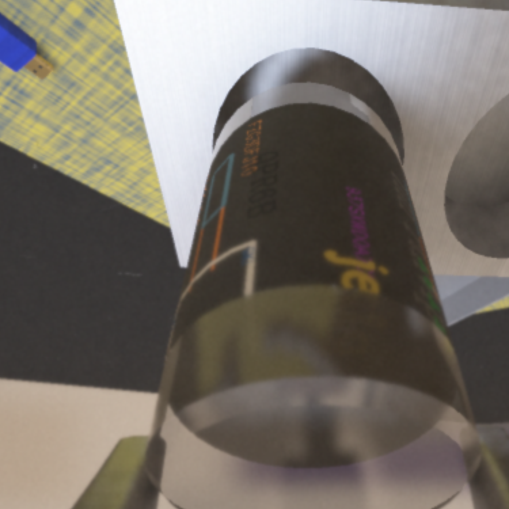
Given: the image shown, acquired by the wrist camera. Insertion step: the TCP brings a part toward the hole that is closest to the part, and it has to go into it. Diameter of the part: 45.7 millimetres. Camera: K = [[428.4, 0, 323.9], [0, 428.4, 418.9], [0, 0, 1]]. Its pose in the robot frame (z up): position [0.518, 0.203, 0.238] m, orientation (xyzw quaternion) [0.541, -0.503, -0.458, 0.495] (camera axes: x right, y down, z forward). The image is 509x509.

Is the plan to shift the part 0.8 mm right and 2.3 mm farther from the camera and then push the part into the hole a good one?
Not yet. That move goes the wrong way. Move the part 0.8 mm right and 2.3 mm closer to the camera. Then guide it straight in.
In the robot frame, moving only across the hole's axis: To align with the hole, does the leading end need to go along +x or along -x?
+x
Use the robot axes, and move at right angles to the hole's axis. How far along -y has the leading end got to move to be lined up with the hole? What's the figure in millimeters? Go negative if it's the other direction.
0.6
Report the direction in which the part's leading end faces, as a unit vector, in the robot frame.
[-0.48, 0.00, -0.88]
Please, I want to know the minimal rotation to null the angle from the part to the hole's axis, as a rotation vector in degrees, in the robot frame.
[0, 0, 0]
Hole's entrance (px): [309, 168]
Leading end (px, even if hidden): [306, 192]
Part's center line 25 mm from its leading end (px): [308, 255]
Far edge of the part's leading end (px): [309, 266]
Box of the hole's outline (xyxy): [212, 48, 403, 251]
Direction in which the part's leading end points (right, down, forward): [-0.04, -0.83, 0.56]
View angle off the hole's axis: 25°
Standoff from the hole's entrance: 7.1 mm
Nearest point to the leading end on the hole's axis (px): [309, 183]
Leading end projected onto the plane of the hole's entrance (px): [306, 177]
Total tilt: 0°
